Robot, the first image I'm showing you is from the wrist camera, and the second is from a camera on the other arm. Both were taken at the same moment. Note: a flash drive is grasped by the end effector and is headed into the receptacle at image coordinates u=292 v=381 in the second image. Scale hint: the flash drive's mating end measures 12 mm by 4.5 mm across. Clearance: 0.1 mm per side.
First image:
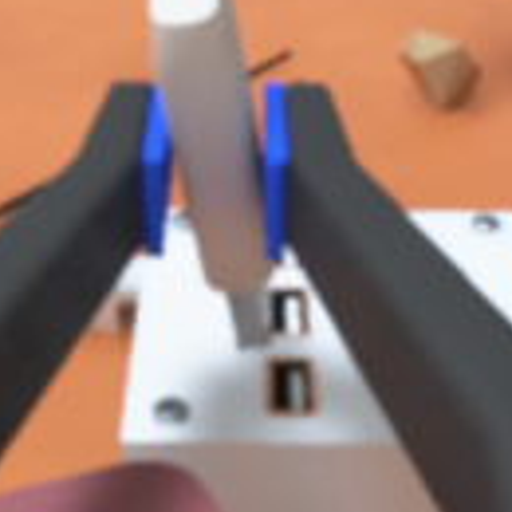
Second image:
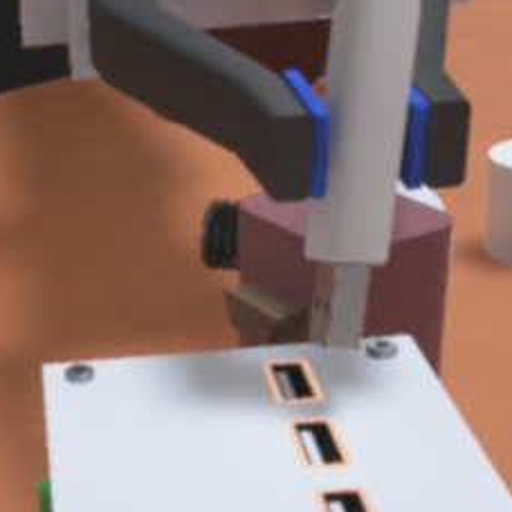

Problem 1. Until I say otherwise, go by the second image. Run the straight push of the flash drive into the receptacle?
No. Swing the flash drive's tail end 5 degrees left and 20 degrees towards the camera, pivoting on its tip. Move the flash drive 6 mm left and 4 mm away from the camera. Then push it straight in.

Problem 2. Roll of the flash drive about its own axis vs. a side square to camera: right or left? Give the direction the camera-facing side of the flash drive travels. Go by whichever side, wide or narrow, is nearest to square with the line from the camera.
right
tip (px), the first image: (253, 313)
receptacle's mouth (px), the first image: (290, 385)
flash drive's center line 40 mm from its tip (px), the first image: (201, 69)
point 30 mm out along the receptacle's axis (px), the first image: (295, 164)
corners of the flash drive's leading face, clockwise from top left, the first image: (235, 281), (269, 276), (272, 347), (236, 351)
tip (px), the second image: (333, 346)
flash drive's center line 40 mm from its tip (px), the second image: (370, 52)
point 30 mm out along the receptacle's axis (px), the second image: (297, 184)
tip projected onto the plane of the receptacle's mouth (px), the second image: (331, 393)
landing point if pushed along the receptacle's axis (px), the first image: (252, 365)

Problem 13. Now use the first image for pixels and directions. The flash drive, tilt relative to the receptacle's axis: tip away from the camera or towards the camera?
away
